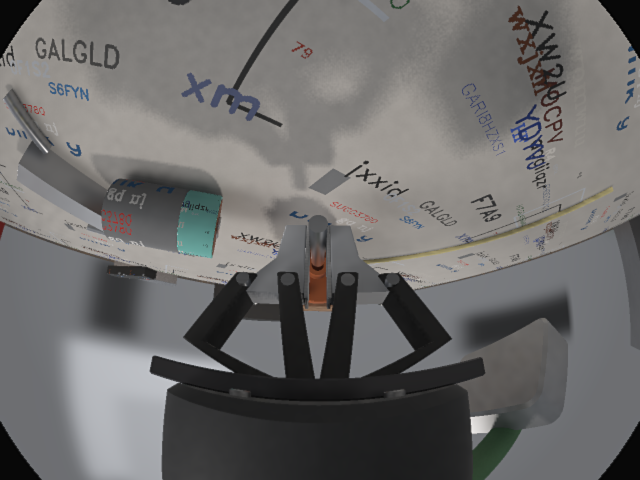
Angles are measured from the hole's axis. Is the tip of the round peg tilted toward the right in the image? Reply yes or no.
yes
